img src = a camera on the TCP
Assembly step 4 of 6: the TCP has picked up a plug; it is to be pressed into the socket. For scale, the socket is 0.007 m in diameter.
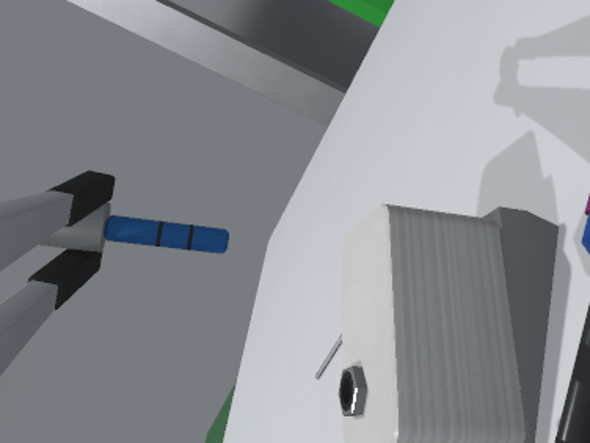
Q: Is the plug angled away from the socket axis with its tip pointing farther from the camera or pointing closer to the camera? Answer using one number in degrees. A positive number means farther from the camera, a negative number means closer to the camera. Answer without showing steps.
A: -5
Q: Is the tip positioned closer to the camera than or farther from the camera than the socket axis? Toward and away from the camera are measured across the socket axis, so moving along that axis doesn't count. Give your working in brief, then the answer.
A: Tip at (227, 241), socket at (346, 390)
Gap along the axis ≈ 41.8 mm
Pushed straight in, it lands at (377, 258)
Its miss has a component of 23.2 px closer to the camera
Scale that way ≈ 1.33 px/mm
Offset = 23.2 / 1.33 = 17.4 mm
So: Closer
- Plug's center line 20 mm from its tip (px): (147, 232)
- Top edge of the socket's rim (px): (347, 378)
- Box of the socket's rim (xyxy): [342, 377, 350, 404]
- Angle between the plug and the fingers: 80°
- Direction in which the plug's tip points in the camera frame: [0.96, 0.15, 0.22]
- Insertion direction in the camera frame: [0.94, 0.16, 0.31]
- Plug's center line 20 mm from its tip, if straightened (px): (147, 233)
